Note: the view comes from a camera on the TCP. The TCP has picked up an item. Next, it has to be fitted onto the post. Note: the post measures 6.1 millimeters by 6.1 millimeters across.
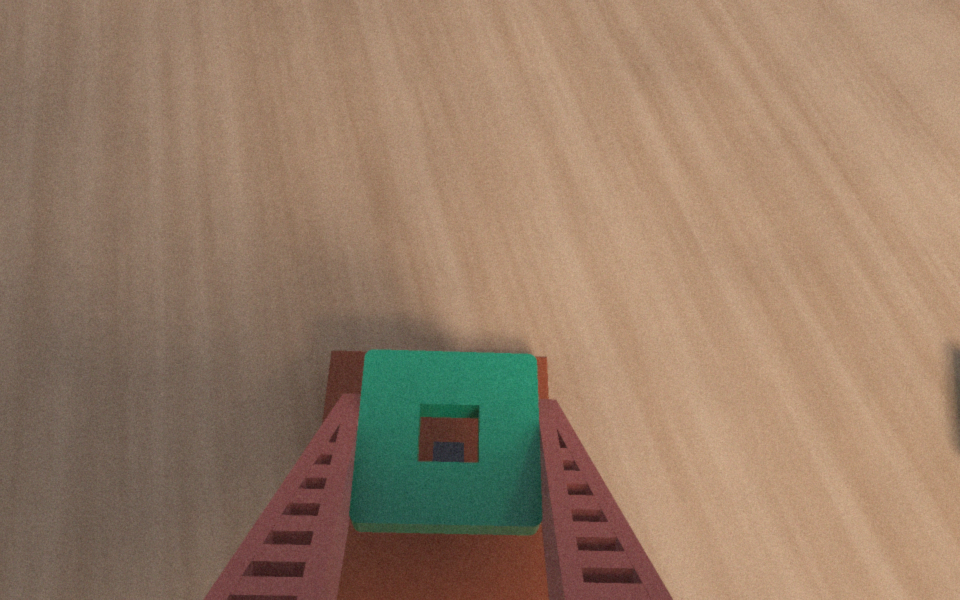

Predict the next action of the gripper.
It's lined up and straight, so push it straight on.
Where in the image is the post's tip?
x=448, y=456
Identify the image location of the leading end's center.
x=448, y=445
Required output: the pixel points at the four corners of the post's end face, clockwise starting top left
x=433, y=441, x=464, y=442, x=463, y=472, x=432, y=471
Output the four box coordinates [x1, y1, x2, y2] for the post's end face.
[432, 441, 464, 472]
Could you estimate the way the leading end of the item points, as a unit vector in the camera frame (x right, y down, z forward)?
[-0.05, 0.52, 0.85]
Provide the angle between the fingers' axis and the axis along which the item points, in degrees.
62.4
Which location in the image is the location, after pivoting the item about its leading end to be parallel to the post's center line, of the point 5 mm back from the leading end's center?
x=448, y=435
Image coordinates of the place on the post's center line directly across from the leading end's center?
x=448, y=451
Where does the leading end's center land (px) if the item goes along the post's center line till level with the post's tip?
x=448, y=450
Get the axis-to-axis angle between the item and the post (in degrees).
0.0
